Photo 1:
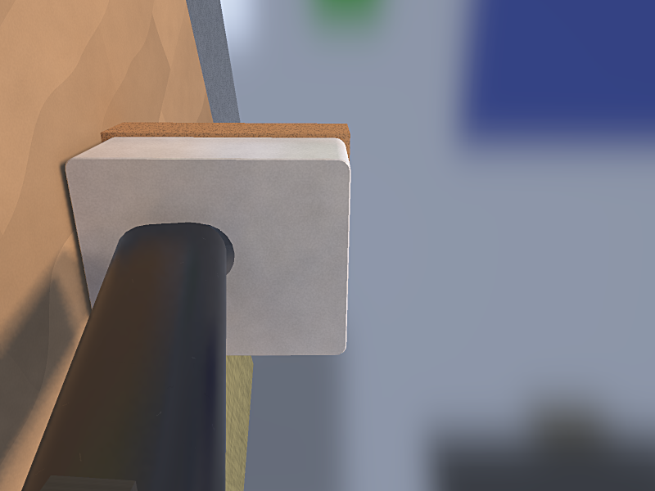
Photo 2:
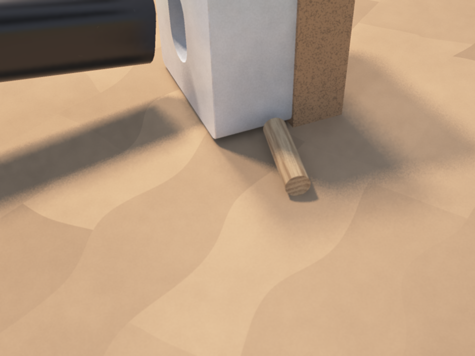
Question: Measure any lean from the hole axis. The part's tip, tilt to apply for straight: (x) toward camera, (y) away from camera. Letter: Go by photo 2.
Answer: x

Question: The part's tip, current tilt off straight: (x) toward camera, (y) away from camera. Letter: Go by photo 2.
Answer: y

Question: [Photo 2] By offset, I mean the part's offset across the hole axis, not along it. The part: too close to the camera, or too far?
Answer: Too far

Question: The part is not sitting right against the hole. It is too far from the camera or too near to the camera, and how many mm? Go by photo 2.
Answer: Too far from the camera, by 6 mm.

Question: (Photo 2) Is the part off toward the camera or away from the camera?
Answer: away from the camera

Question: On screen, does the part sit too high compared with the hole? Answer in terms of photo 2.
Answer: Yes

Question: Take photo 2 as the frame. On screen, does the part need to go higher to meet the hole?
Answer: No

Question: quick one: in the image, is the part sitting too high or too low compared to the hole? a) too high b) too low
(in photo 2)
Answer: a

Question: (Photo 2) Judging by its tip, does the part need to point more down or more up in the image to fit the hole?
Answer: up

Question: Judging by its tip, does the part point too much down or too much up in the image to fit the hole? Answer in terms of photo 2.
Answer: down

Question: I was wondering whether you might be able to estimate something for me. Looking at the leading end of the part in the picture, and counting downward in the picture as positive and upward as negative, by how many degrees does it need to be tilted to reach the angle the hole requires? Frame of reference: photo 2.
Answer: -5°
